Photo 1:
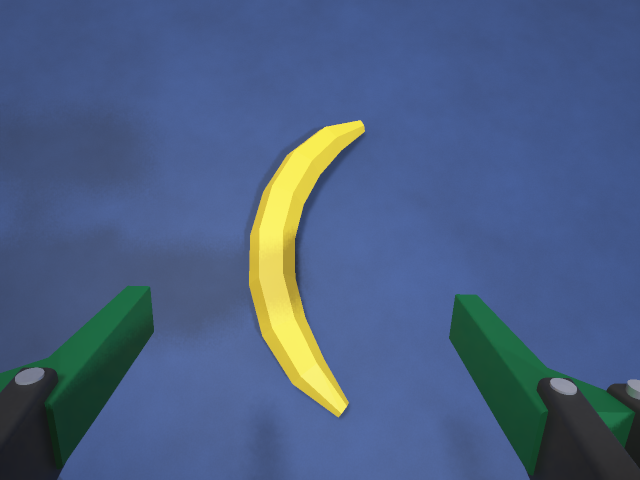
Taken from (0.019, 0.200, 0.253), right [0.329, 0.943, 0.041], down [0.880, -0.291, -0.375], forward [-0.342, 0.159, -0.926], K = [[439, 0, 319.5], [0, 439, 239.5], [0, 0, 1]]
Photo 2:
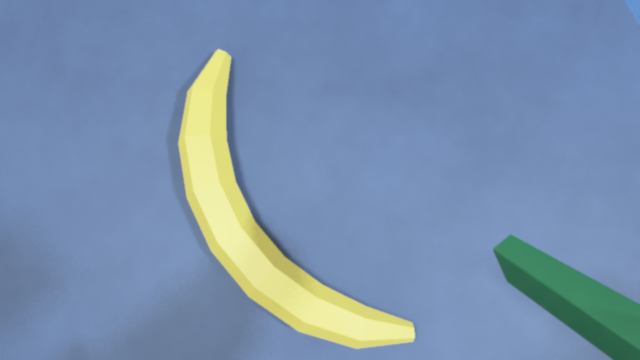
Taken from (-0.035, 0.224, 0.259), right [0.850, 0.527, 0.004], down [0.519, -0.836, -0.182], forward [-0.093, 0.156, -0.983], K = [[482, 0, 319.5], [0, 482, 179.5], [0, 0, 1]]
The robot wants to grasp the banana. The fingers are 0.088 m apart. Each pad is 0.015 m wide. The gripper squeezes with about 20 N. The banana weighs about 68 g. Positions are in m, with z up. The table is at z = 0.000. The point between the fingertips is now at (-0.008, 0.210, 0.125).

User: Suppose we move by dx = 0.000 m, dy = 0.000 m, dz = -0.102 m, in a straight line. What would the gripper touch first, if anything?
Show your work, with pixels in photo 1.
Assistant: Path of the gripper's tip: (303, 313) to (302, 357)
Height above the table: 0.125 m to 0.023 m
Nothing is in the way.
Answer: Nothing

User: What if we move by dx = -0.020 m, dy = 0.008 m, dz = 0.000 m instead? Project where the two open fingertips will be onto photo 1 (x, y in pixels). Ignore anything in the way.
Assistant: (167, 242) and (448, 250)

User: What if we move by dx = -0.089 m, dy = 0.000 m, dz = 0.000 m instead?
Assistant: (103, 79) and (347, 89)

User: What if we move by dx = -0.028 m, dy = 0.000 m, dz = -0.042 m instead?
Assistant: (171, 268) and (389, 274)

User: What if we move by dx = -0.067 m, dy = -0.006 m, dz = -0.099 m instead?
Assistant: (173, 239) and (333, 244)

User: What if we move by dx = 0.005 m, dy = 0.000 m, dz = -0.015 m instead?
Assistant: (169, 334) and (443, 340)

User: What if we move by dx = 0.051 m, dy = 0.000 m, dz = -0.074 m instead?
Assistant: (234, 467) and (447, 470)

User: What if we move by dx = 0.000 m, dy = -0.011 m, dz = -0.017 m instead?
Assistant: (134, 332) and (406, 338)

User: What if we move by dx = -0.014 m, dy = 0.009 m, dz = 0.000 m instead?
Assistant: (173, 258) and (459, 266)
